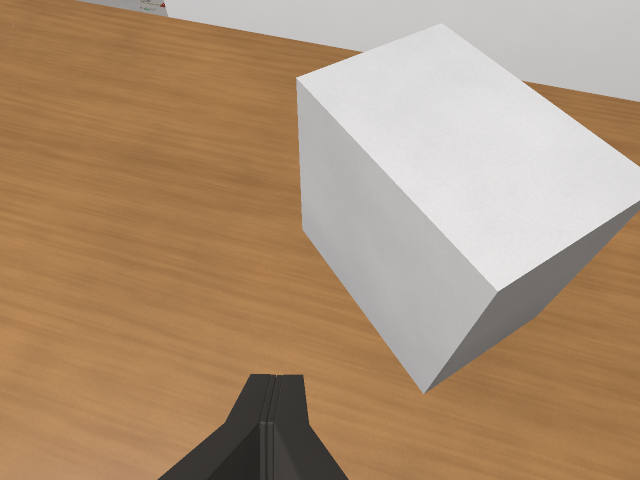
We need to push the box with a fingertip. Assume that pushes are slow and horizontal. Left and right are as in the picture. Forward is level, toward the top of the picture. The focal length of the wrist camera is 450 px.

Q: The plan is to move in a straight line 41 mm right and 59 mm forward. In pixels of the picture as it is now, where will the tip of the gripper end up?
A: (413, 220)

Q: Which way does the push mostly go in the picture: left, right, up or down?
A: up

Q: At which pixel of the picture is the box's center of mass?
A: (432, 213)

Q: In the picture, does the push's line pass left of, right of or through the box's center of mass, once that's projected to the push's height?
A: Through it

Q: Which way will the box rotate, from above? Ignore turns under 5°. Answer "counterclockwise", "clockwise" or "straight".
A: straight

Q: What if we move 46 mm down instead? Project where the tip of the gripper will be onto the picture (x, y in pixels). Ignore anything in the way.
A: (286, 445)

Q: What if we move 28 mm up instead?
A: (267, 376)

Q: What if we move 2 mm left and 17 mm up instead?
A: (263, 392)

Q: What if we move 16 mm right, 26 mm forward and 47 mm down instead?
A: (334, 369)

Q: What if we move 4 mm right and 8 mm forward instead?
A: (295, 379)

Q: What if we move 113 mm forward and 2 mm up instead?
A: (292, 103)

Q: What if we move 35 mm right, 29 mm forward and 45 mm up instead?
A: (444, 208)

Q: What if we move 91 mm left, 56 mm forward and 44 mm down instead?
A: (62, 291)
